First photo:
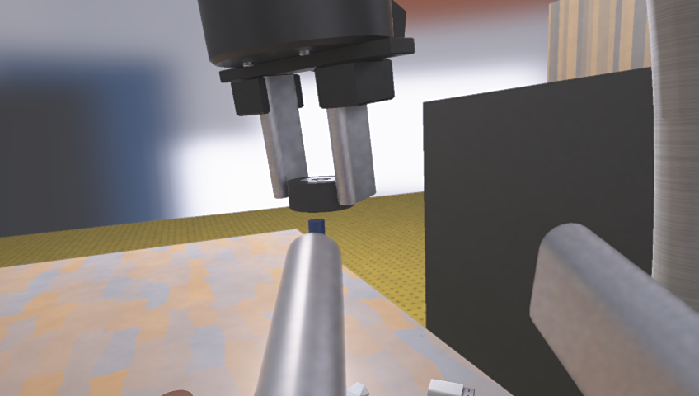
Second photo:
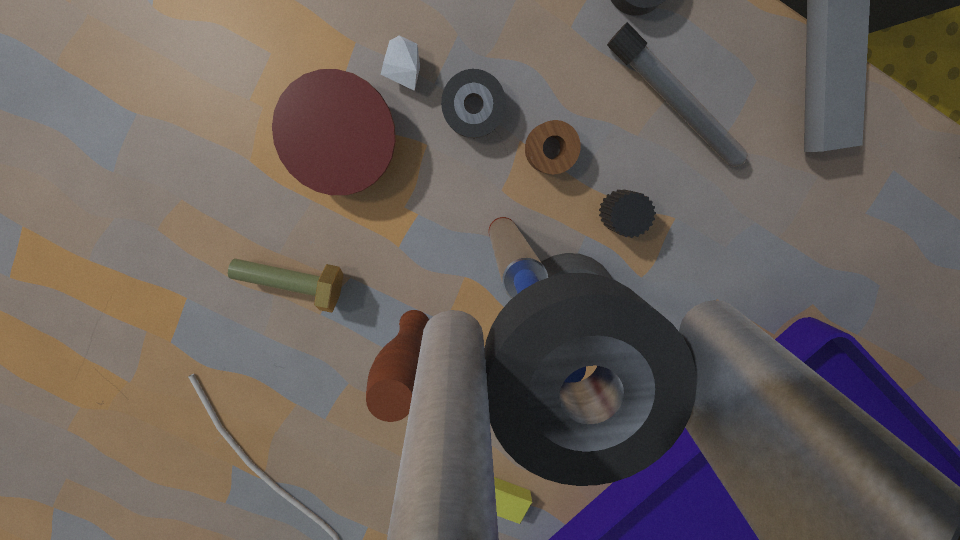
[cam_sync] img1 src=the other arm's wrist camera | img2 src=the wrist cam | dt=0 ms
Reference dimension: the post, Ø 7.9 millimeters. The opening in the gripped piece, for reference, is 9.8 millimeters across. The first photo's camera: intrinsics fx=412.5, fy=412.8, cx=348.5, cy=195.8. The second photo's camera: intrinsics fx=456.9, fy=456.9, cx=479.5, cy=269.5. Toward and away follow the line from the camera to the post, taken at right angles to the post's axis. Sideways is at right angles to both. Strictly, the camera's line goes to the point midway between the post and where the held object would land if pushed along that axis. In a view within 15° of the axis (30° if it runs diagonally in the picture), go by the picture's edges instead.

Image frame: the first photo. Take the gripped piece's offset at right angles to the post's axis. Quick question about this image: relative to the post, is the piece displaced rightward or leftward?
It's displaced rightward.
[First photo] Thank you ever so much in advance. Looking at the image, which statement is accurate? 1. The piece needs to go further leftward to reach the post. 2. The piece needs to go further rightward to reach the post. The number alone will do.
1
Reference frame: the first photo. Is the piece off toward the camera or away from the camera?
away from the camera
